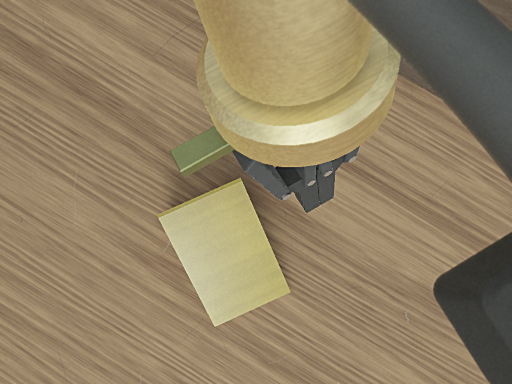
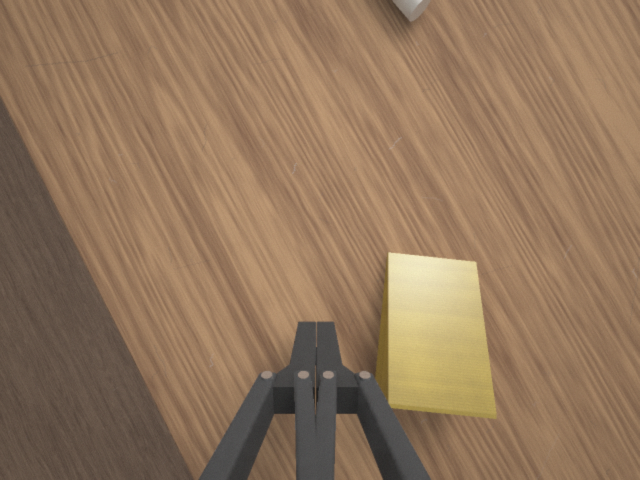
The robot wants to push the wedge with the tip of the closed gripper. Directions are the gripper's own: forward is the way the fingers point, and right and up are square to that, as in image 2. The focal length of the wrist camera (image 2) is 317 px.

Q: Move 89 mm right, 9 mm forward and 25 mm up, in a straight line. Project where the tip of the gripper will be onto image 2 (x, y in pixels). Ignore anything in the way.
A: [476, 284]

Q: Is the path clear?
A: No
